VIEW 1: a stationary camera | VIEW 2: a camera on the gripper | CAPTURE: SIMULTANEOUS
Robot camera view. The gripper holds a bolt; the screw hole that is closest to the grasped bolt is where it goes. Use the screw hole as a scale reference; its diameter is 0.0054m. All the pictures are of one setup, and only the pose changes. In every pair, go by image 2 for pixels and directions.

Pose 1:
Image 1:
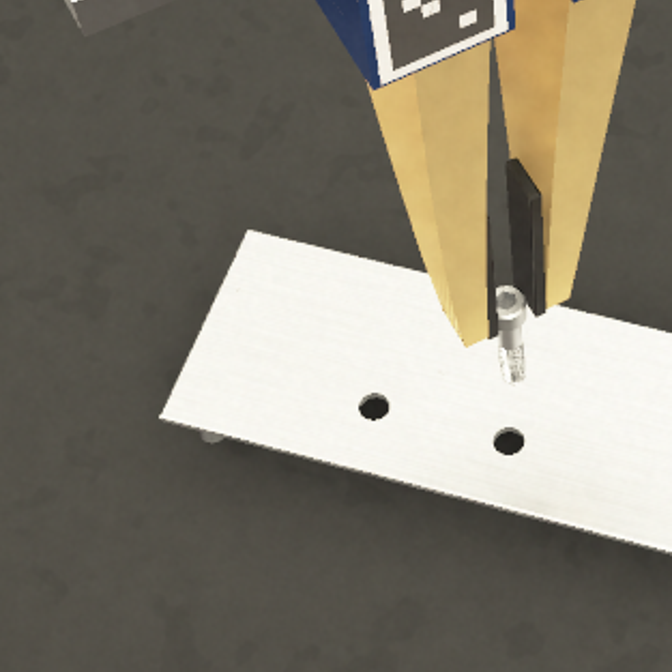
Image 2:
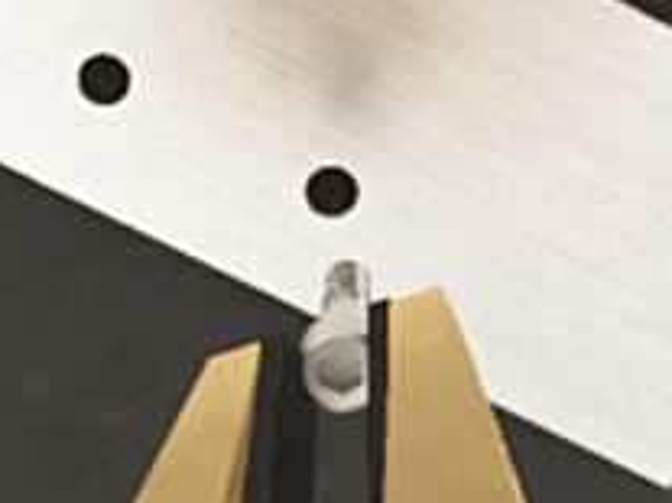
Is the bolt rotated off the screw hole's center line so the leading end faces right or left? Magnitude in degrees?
Right, 1°
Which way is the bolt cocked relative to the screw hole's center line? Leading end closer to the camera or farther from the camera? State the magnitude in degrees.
Farther, 2°
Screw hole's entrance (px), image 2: (331, 192)
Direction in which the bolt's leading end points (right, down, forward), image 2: [0.03, -0.12, 0.99]
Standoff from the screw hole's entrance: 22.5 mm

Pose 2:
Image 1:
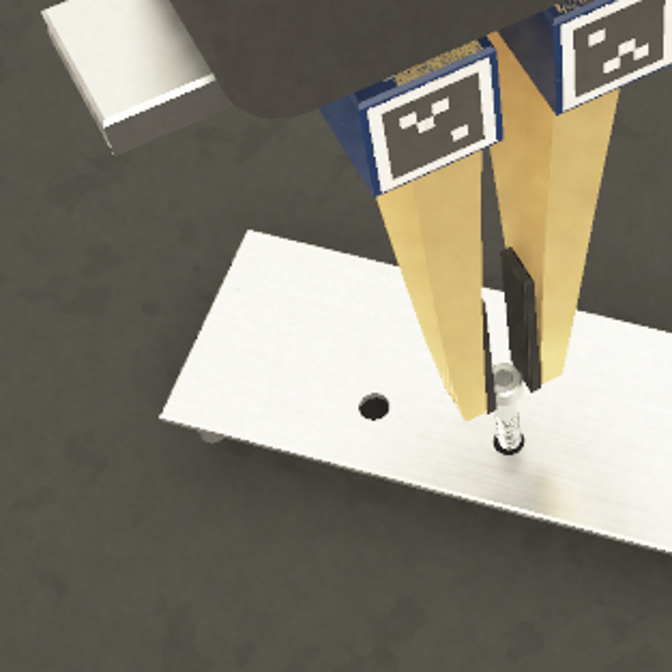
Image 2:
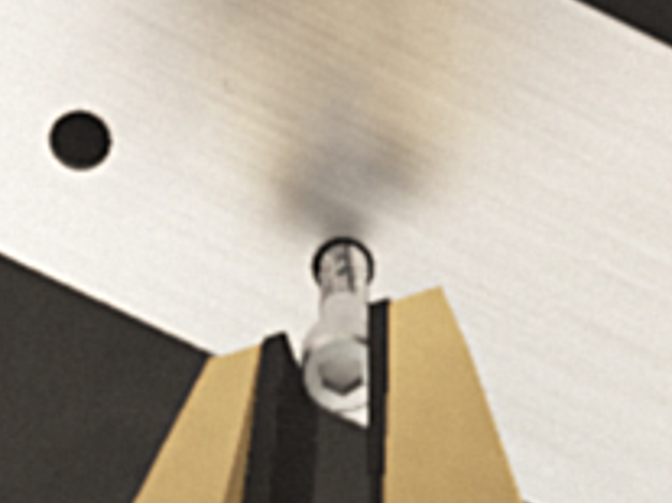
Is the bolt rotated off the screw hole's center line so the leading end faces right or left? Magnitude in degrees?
0°
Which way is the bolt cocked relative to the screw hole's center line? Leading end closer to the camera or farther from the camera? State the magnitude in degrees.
0°
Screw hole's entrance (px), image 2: (343, 267)
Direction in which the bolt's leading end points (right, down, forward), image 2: [0.01, -0.18, 0.98]
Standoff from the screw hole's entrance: 0.1 mm
